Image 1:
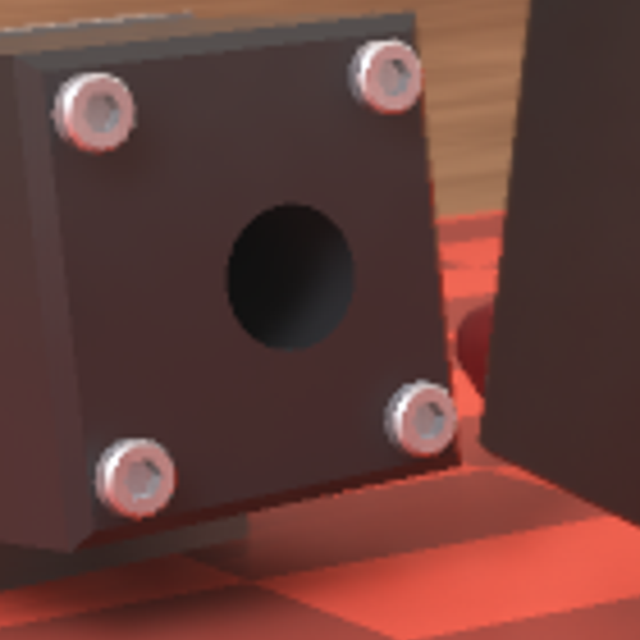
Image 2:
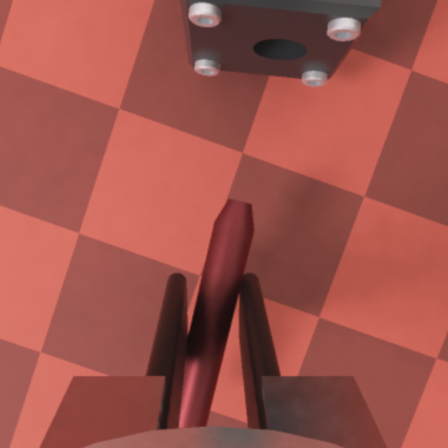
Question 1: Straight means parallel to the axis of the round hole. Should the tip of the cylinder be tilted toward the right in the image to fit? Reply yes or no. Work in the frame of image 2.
no
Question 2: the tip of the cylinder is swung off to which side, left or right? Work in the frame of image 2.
right
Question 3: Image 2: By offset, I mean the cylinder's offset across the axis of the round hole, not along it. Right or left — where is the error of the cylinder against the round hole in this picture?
Left
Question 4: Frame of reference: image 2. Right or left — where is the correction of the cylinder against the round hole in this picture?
Right
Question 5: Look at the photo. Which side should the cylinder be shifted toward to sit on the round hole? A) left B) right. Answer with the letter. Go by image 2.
B
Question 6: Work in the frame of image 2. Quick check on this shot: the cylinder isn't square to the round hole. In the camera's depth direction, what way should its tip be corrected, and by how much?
Away from the camera, 4°
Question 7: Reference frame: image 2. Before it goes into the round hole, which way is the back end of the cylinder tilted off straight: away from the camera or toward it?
The back end is tilted 4° away from the camera.
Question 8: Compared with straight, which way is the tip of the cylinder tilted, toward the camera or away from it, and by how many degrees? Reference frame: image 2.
Toward the camera, 4°
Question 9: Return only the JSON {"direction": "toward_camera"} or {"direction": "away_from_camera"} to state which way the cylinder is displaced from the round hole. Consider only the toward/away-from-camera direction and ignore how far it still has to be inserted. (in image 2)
{"direction": "away_from_camera"}
